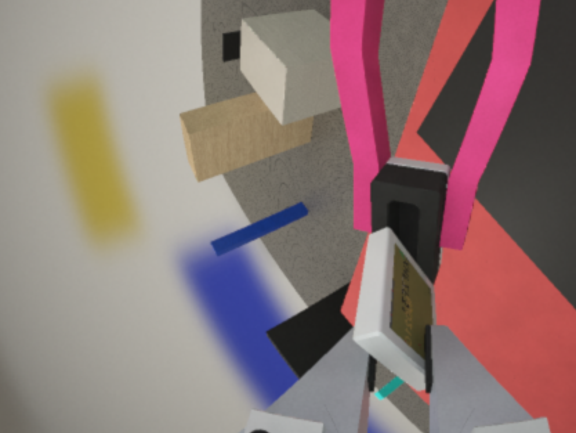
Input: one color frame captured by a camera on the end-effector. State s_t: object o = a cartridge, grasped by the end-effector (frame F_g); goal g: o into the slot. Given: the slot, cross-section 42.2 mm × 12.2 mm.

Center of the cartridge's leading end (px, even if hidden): x=403, y=262
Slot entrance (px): x=402, y=246
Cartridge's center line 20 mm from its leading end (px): x=402, y=299
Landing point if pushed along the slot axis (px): x=406, y=256
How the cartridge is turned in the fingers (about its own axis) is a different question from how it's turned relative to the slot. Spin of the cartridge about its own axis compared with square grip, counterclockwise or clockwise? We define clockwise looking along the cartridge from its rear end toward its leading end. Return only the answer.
Counterclockwise
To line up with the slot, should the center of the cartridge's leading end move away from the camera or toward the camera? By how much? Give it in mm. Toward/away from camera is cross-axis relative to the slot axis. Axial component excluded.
4.6 mm toward
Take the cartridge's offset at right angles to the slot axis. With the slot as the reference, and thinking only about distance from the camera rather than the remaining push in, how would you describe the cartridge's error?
Further from the camera than the target
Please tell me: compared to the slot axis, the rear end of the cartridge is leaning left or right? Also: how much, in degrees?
16° right
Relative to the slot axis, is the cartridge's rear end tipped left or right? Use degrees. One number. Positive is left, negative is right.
-16
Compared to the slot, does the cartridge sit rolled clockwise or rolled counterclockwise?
Counterclockwise
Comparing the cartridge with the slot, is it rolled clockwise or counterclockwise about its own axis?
Counterclockwise
